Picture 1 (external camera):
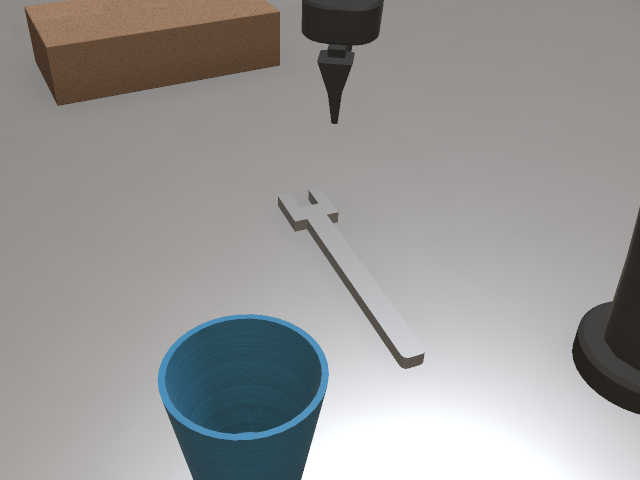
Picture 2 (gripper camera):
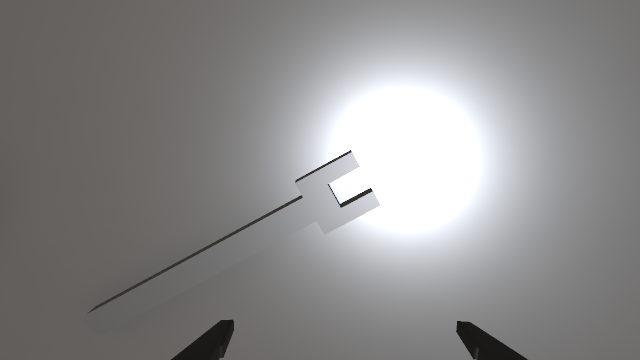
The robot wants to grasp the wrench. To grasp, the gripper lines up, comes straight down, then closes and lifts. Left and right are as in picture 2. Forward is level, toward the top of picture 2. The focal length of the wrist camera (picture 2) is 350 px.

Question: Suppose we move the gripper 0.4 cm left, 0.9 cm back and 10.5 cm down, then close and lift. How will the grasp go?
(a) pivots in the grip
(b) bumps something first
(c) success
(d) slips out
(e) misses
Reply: b
